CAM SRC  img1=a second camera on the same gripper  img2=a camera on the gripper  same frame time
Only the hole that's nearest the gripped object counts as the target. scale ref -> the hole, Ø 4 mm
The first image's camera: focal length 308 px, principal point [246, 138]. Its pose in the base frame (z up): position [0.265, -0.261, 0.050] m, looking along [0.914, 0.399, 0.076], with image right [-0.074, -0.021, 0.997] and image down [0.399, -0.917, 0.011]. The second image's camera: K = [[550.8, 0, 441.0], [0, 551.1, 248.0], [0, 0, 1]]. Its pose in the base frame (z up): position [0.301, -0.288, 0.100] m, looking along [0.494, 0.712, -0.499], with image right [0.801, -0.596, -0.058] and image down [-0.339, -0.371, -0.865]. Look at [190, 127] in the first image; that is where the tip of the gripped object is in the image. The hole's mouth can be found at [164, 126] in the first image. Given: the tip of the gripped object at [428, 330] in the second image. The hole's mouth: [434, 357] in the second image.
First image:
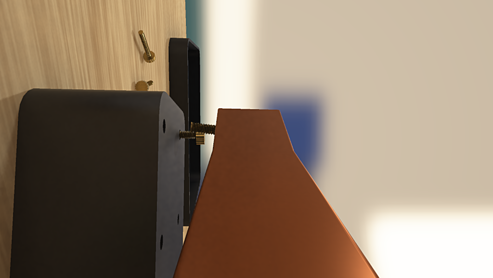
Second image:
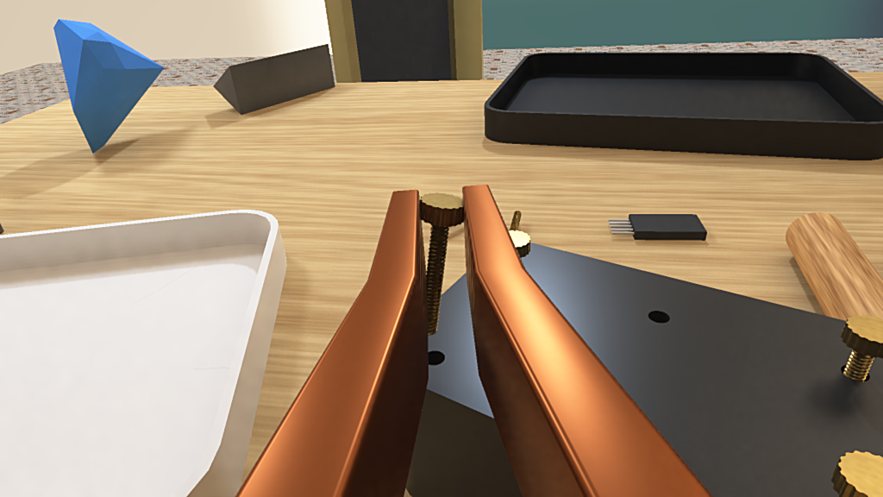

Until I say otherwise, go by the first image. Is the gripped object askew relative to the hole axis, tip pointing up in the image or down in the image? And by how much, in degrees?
Up, 5.6°
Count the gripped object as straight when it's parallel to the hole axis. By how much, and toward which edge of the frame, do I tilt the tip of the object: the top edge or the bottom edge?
5.6° toward the bottom edge
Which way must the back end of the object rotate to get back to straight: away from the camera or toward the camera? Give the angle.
Toward the camera, 9.8°
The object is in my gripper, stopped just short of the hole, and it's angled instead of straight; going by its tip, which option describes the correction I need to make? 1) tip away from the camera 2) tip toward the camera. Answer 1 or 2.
1
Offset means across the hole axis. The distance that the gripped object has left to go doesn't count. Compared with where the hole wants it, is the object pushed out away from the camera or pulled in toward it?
Pulled in
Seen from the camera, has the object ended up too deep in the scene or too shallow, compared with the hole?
Too shallow
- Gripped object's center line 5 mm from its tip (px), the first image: [208, 129]
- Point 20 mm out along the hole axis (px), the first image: [236, 127]
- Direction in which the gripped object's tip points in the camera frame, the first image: [-0.96, -0.10, -0.25]
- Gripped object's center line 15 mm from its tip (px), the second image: [437, 251]
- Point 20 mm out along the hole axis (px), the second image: [426, 263]
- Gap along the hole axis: 7.3 mm
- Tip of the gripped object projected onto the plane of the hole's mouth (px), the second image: [431, 363]
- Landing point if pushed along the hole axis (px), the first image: [163, 126]
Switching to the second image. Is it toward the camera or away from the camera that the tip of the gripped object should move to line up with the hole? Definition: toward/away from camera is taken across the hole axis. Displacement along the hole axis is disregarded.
Away
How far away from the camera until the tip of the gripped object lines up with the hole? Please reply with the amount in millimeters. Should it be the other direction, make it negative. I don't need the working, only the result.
1.3
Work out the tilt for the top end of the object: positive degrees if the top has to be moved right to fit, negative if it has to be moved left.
-9.9°
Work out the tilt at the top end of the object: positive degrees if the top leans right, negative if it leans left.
+9.9°
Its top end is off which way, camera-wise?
Away from the camera.
